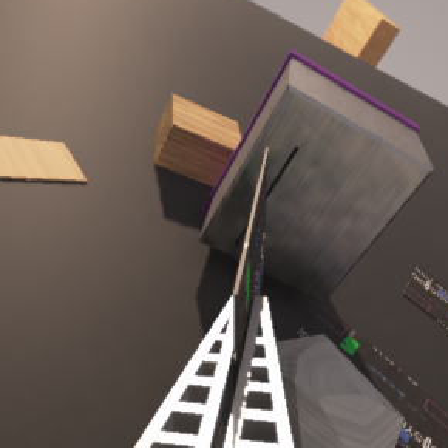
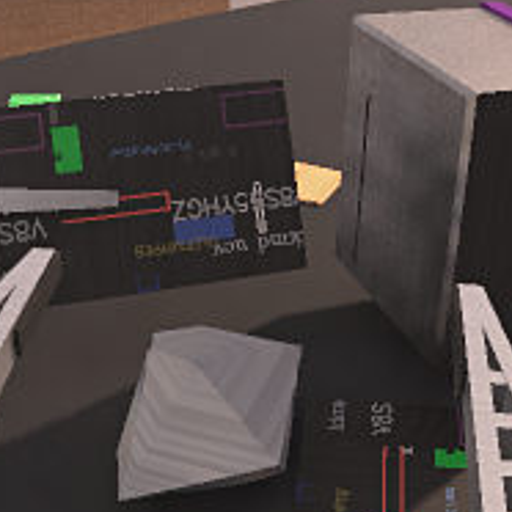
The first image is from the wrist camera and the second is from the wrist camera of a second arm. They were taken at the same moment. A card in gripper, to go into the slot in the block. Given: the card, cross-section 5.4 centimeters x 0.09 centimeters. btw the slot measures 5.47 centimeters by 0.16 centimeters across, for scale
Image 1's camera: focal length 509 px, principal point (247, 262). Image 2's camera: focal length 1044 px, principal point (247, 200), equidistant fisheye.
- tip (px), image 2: (295, 173)
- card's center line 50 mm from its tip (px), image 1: (250, 293)
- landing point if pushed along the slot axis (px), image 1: (268, 190)
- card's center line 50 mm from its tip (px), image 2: (123, 194)
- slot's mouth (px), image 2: (361, 181)
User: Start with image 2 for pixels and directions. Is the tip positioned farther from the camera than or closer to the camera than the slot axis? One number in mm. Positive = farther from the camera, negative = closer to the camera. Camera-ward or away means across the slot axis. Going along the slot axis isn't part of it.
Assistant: -1.8
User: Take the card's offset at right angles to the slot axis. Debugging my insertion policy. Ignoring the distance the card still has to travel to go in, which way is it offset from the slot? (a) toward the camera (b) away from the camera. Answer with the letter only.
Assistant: a
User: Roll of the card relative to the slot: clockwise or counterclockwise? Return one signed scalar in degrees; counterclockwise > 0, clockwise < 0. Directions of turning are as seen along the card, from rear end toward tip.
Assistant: 27
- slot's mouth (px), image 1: (263, 200)
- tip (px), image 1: (264, 215)
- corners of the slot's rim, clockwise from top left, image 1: (294, 147), (298, 149), (236, 247), (233, 245)
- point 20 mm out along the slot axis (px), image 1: (259, 224)
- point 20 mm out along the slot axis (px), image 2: (298, 189)
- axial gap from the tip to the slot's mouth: 21.1 mm
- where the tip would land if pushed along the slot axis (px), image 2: (362, 165)
